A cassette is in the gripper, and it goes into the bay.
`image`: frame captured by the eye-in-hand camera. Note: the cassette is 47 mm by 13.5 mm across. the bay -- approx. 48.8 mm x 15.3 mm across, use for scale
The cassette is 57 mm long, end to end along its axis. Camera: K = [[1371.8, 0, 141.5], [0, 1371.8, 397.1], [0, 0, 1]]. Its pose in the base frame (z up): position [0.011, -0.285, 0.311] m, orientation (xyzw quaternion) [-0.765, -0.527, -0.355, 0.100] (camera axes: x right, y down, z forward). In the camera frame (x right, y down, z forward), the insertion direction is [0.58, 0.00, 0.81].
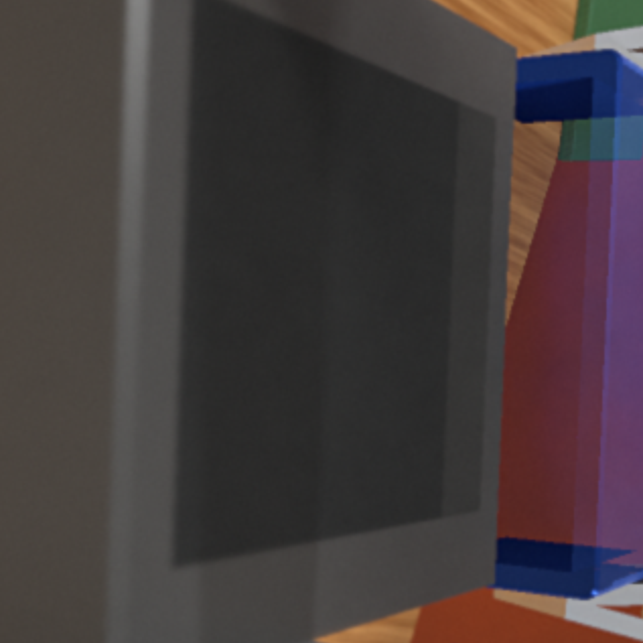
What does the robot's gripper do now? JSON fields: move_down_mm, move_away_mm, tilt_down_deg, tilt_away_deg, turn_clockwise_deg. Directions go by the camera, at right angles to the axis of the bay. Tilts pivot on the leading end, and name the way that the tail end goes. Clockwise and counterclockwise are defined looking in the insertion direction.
{"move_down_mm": 0.0, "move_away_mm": 0.0, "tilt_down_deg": 0, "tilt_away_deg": 0, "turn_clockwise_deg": 0}
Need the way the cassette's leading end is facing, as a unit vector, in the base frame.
[0.46, 0.86, -0.22]
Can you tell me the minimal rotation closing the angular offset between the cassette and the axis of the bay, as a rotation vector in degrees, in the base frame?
[0, 0, 0]
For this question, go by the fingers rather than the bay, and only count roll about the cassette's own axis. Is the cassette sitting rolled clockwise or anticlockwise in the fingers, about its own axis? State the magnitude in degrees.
0.0°
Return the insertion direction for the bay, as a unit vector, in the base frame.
[0.46, 0.86, -0.22]
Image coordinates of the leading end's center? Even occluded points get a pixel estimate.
(437, 317)
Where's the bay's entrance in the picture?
(507, 324)
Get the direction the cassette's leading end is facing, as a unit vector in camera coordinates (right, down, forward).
[0.58, 0.00, 0.81]
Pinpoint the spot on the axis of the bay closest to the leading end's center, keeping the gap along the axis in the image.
(437, 317)
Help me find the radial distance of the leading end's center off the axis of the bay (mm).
0 mm
